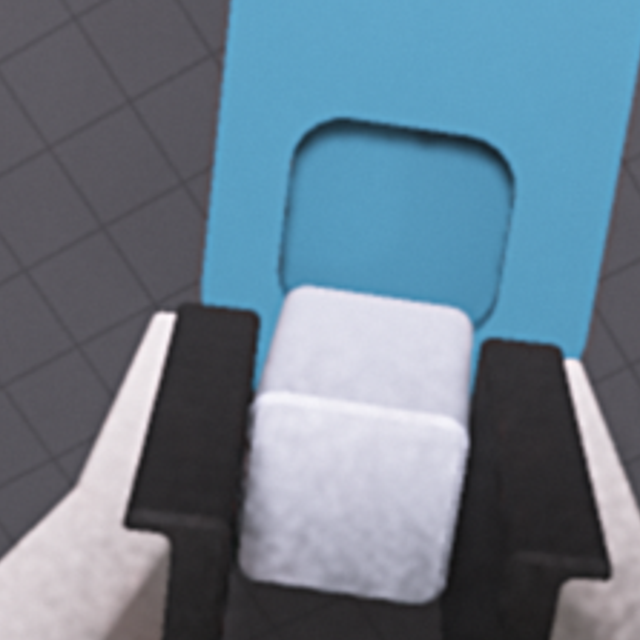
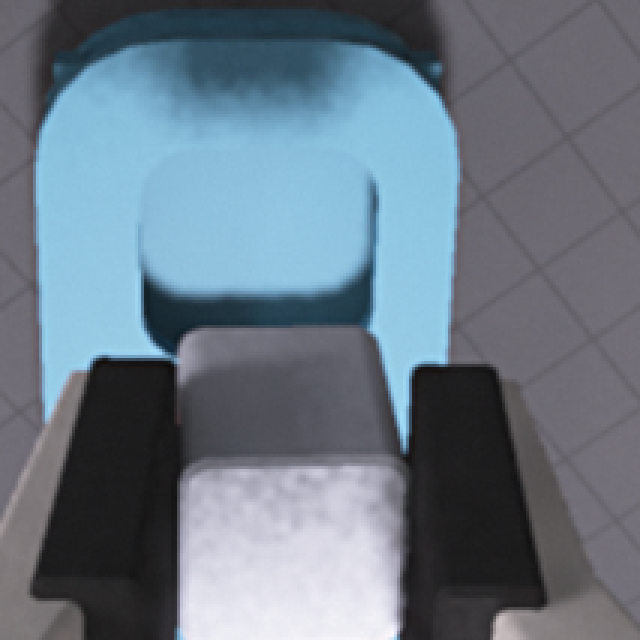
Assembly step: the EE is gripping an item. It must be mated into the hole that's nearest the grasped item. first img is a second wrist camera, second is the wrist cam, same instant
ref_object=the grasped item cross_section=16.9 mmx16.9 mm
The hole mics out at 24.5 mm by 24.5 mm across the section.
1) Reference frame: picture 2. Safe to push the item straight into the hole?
Yes. It's lined up and straight, so push it straight in.

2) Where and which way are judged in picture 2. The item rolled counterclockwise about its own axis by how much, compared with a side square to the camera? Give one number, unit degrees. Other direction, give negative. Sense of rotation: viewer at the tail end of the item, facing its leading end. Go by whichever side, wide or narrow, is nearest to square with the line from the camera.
-6.6
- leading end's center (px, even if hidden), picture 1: (368, 379)
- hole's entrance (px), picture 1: (394, 231)
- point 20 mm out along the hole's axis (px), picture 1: (381, 306)
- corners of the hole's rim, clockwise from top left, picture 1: (296, 109), (523, 143), (489, 348), (271, 316)
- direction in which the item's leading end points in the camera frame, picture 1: [0.07, -0.32, 0.95]
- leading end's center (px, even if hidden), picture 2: (278, 411)
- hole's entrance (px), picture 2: (258, 257)
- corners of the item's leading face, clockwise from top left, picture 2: (186, 330), (373, 328), (366, 488), (186, 491)
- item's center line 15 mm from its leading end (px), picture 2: (289, 509)
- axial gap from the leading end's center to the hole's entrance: 33.6 mm
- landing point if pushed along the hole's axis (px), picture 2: (259, 246)
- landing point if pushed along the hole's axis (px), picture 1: (393, 242)
